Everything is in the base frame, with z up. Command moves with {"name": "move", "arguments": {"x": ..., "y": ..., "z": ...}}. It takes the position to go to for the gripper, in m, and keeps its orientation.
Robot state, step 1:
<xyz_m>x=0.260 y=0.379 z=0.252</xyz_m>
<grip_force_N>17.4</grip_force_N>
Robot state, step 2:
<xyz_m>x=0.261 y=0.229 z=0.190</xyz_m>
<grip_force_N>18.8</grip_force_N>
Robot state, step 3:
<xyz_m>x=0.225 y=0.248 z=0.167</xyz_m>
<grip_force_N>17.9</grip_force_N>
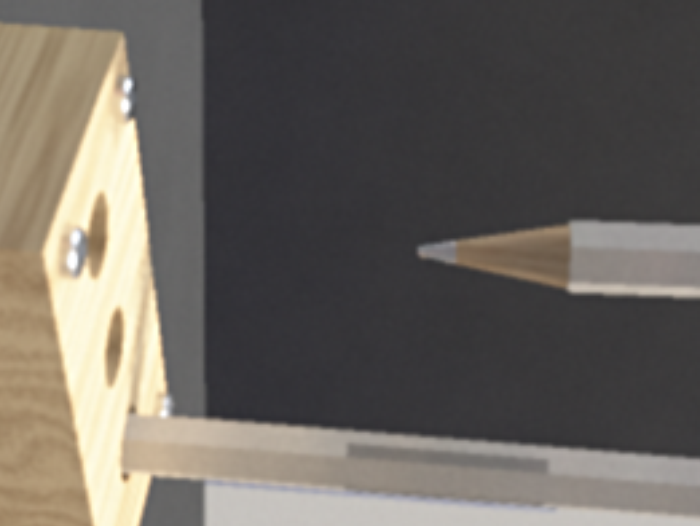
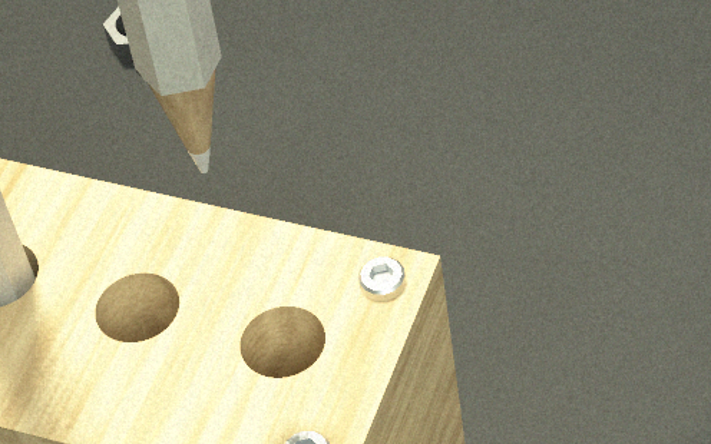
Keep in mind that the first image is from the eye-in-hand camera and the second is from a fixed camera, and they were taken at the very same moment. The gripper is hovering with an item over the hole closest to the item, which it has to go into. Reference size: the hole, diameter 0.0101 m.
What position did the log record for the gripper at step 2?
x=0.261 y=0.229 z=0.190
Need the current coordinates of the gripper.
x=0.225 y=0.248 z=0.167
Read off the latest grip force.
17.9 N
